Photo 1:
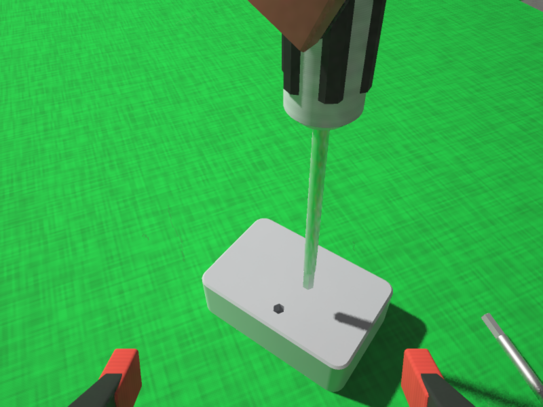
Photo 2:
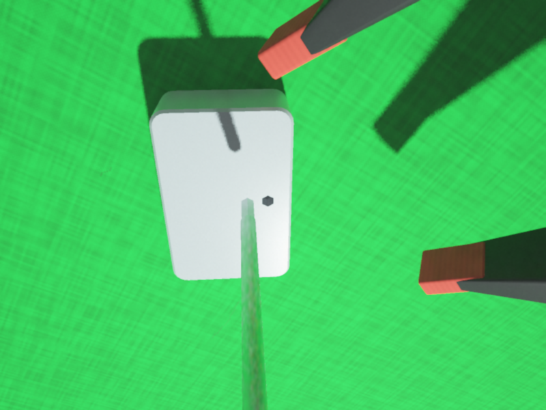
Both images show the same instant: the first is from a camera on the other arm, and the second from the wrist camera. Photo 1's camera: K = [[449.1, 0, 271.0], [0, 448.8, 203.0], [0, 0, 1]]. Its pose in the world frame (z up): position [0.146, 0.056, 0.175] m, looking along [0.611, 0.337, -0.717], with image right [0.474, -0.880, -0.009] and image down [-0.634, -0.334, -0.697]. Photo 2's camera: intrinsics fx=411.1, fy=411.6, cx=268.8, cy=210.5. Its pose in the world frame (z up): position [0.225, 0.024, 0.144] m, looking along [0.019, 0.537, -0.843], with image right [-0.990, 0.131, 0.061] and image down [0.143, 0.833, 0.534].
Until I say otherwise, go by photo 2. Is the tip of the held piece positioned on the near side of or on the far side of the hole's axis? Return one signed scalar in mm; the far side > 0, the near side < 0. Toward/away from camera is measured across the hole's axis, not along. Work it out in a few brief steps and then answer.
Photo 2: leading end at [247, 203], hole at [267, 201]
Photo 1: leading end at [308, 285], hole at [278, 308]
Let g be the gap along the axis, d the offset away from photo 2's camera, and s the offset to the right in photo 2
s ≈ -6.7 mm
In photo 2 it looks 0.0 mm out along the axis: 0.52 g + 0.85 d + 0.04 s = 0.0
In photo 1 it looks 10.8 mm across the axis (right is positive): -0.85 d - 0.53 s = 10.8
Solving: g = 14.5 mm, d = -8.5 mm
Answer: -8.5
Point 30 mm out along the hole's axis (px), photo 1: [278, 262]
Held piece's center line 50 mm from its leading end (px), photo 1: [316, 187]
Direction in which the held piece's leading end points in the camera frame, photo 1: [0.01, 0.70, 0.72]
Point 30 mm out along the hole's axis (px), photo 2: [273, 254]
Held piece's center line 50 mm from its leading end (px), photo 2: [252, 329]
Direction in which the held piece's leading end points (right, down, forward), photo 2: [-0.06, -0.53, 0.84]
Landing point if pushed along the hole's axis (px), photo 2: [246, 181]
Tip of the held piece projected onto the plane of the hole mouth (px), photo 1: [306, 306]
